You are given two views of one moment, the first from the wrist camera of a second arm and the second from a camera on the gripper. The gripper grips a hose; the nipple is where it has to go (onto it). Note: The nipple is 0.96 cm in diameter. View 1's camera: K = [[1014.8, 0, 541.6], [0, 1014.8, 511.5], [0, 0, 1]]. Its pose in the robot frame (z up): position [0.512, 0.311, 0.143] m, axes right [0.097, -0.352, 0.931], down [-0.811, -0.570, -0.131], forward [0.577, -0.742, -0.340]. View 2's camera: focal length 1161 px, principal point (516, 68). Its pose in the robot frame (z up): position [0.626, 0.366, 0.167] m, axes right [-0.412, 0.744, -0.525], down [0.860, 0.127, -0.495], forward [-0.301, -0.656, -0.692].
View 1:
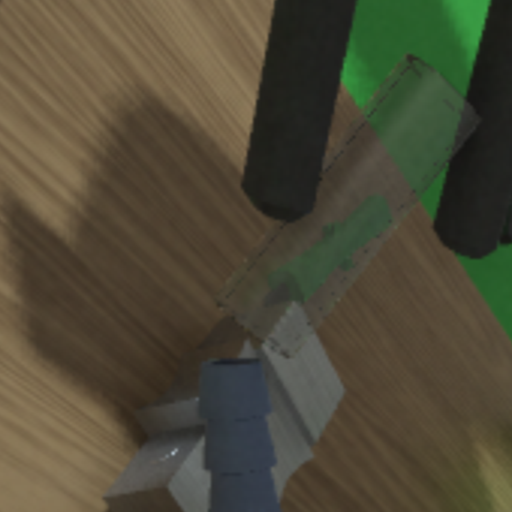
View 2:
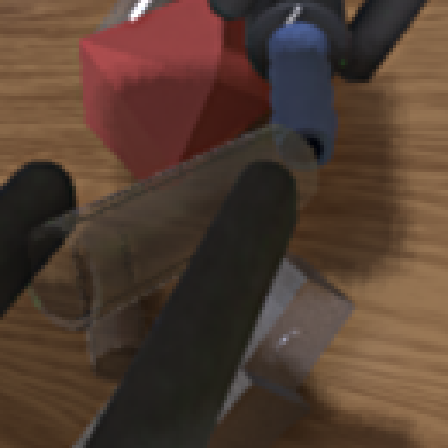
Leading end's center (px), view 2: (284, 166)
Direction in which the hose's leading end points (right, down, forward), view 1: [-0.64, 0.77, 0.07]
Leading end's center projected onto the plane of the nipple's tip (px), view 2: (283, 149)
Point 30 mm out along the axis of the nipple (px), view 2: (318, 296)
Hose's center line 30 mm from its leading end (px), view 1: (398, 145)
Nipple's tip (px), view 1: (230, 361)
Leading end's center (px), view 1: (253, 329)
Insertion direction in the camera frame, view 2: [-0.20, -0.52, 0.83]
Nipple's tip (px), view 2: (306, 149)
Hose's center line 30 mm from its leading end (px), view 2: (121, 247)
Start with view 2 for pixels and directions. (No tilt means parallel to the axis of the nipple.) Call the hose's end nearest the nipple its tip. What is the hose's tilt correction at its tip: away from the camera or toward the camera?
The tip needs 17° toward the camera.
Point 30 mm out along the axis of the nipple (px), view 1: (207, 112)
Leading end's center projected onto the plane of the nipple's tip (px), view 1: (255, 360)
